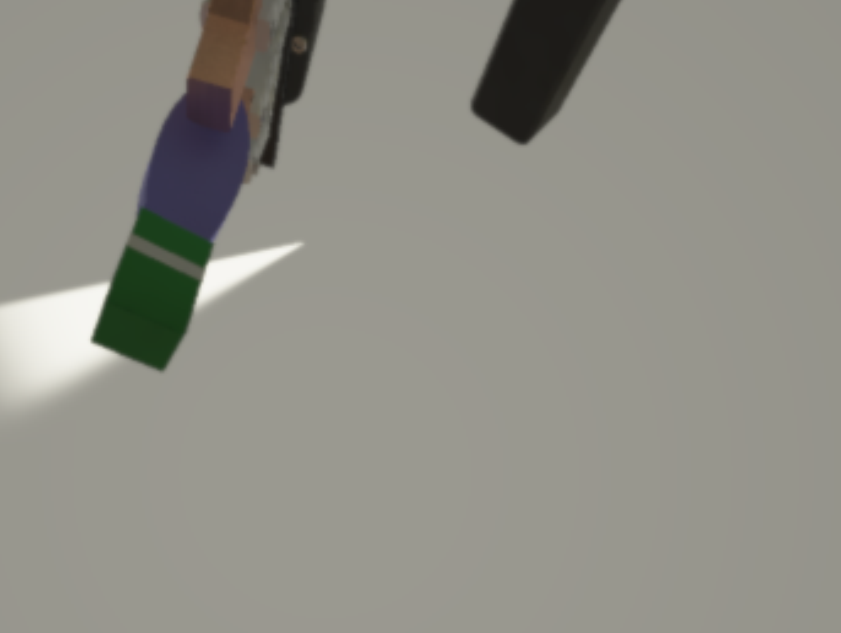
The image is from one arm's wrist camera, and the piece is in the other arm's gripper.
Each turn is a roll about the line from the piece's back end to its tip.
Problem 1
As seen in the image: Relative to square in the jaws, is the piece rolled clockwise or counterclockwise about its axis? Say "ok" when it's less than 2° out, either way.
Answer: Clockwise
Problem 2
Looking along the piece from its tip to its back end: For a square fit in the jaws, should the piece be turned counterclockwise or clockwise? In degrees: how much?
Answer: 17.8° counterclockwise
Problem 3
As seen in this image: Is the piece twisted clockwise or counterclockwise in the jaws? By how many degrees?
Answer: 17.8° clockwise
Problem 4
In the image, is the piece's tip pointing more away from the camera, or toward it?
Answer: Toward
